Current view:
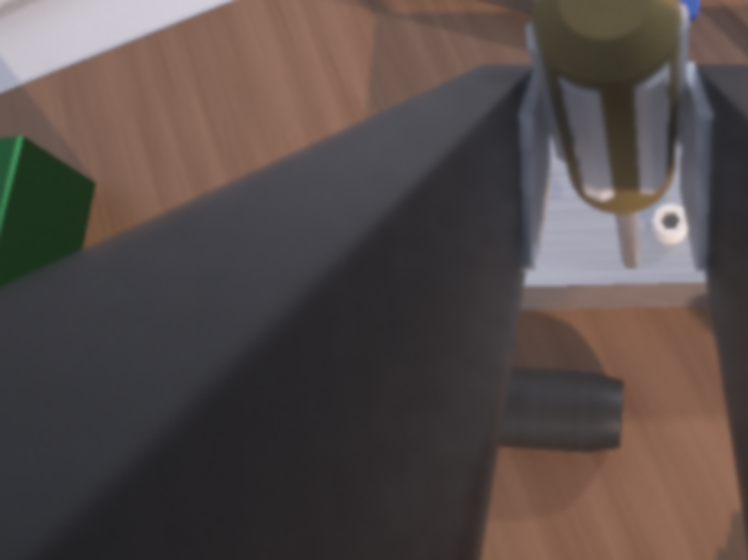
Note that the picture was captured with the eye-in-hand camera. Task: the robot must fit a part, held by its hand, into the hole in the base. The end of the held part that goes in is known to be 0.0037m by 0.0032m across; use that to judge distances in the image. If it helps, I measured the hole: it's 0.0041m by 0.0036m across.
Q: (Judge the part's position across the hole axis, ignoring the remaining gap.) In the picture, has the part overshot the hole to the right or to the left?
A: It has overshot to the left.

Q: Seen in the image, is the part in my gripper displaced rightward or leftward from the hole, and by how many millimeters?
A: Leftward, 6.7 mm

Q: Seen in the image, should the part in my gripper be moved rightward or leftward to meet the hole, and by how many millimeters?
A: Rightward, 6.7 mm

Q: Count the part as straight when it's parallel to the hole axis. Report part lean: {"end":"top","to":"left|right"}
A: {"end":"top","to":"left"}

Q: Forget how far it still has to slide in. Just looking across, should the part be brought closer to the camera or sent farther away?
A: farther away
